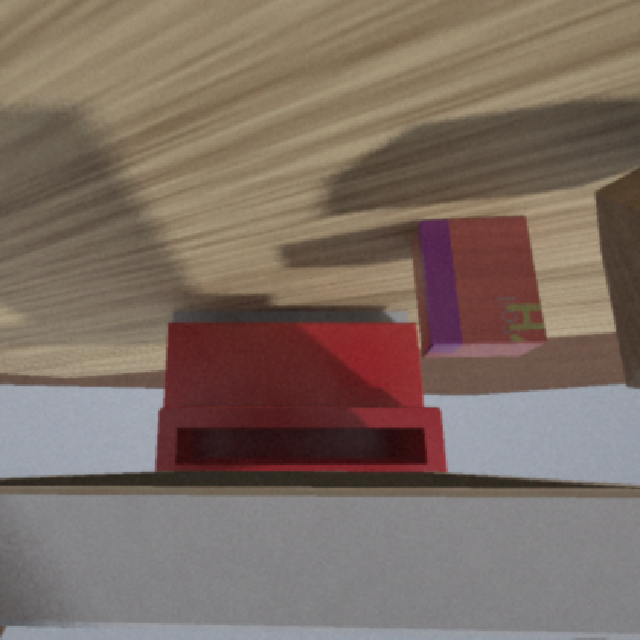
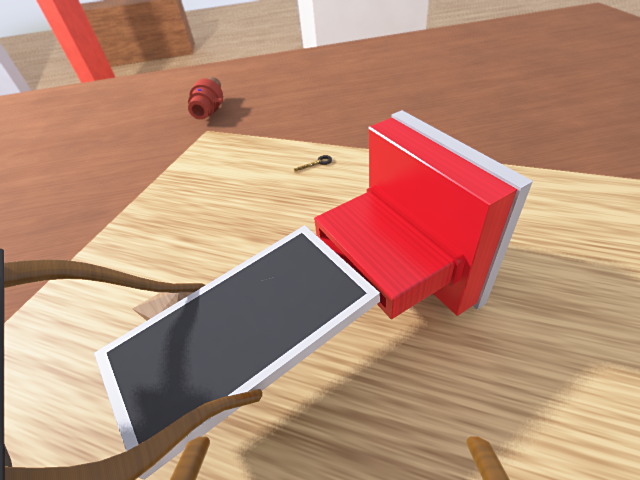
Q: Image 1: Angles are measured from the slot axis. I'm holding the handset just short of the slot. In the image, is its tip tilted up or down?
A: Down
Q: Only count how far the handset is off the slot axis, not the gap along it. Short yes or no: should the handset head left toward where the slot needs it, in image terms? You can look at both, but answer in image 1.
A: No
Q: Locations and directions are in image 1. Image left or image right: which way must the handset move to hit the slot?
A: Image right
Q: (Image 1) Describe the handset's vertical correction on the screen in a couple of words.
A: Move it up
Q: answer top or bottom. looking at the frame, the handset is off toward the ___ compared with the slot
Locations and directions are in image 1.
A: bottom
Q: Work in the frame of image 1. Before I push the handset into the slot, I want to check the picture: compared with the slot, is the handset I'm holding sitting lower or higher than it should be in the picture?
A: lower
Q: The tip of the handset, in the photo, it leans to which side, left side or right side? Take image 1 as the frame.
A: right
